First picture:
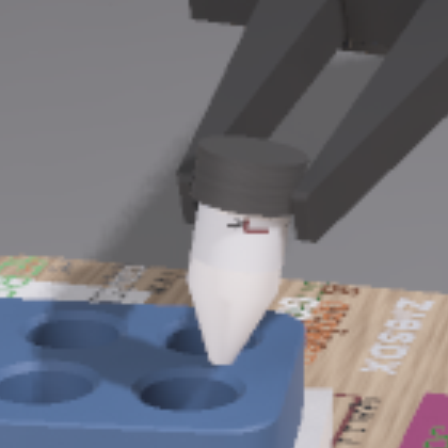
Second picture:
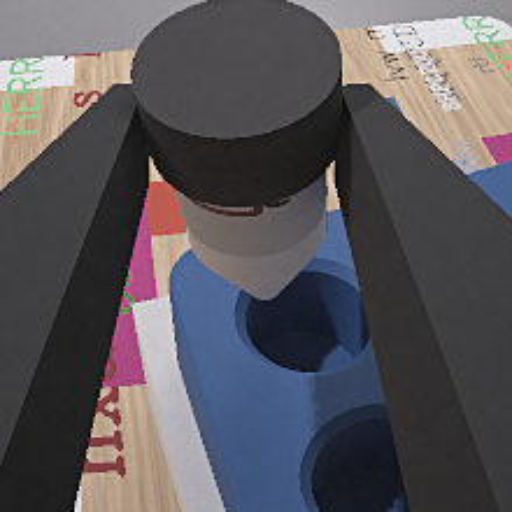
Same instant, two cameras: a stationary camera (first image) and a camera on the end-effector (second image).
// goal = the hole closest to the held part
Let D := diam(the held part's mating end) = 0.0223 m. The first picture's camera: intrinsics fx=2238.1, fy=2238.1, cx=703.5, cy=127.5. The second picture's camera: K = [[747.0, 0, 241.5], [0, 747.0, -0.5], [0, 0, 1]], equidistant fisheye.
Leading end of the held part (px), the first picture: (220, 361)
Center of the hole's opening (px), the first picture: (189, 388)
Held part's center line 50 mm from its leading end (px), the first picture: (251, 168)
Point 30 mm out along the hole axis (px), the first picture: (190, 276)
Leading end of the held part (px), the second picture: (265, 286)
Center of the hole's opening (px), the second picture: (309, 313)
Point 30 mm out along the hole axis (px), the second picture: (321, 204)
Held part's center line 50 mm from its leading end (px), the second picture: (238, 86)
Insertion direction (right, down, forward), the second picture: [0.00, 0.86, 0.51]
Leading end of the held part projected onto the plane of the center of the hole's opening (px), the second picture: (264, 314)
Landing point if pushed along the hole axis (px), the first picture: (220, 393)
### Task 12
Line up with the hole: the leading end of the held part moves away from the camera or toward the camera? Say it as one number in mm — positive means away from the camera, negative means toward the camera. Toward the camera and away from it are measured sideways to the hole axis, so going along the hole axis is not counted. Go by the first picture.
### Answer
3.6
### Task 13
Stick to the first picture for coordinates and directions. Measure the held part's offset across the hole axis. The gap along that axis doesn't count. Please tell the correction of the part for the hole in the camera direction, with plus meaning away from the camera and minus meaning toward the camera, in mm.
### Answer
+3.6 mm
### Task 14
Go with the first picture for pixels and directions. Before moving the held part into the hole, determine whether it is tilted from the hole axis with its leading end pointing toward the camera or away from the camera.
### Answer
Toward
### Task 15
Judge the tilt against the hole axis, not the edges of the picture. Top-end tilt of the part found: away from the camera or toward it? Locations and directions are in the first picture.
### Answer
The top end is tilted 3.6° away from the camera.
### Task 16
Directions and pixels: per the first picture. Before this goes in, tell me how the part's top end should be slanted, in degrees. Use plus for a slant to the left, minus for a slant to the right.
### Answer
+7.5°
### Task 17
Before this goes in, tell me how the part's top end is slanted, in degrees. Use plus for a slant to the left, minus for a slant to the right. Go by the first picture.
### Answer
-7.5°
